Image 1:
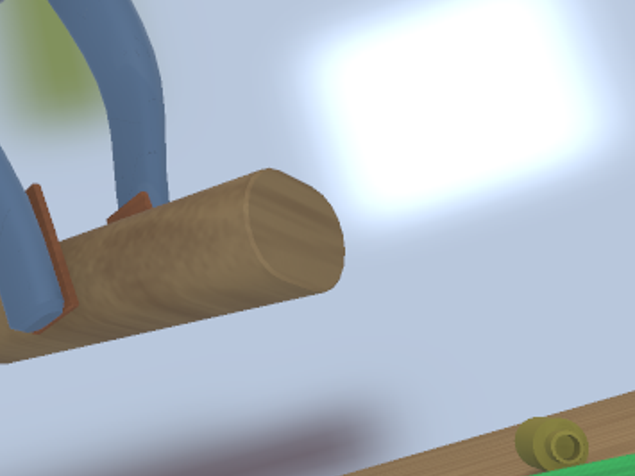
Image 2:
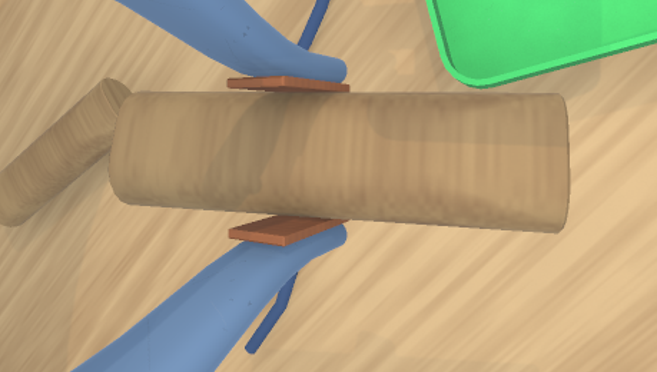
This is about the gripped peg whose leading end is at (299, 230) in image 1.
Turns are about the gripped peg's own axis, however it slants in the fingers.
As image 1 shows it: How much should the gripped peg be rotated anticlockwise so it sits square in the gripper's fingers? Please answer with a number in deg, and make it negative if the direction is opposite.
+15
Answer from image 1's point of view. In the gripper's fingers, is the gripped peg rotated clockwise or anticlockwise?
clockwise
